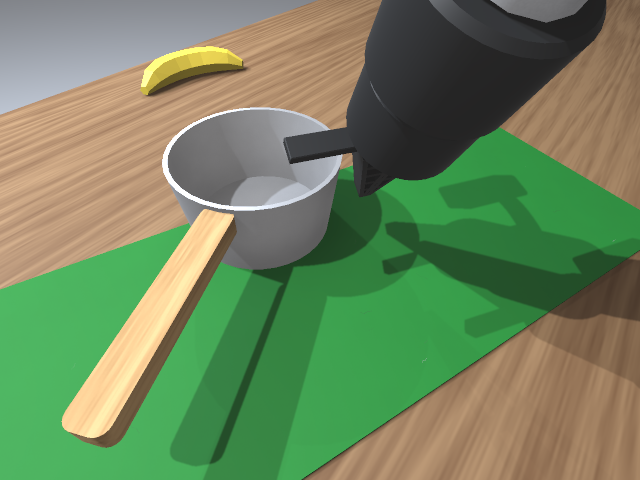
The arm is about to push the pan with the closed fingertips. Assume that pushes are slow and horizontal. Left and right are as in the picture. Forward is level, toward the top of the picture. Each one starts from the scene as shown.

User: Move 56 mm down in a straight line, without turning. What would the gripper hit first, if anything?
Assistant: The table

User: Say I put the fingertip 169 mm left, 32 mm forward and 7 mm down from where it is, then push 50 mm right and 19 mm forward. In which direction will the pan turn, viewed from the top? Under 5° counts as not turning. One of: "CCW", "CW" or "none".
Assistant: CW

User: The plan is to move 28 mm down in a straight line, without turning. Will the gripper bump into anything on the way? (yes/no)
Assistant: no

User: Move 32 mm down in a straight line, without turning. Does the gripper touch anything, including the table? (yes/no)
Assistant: no
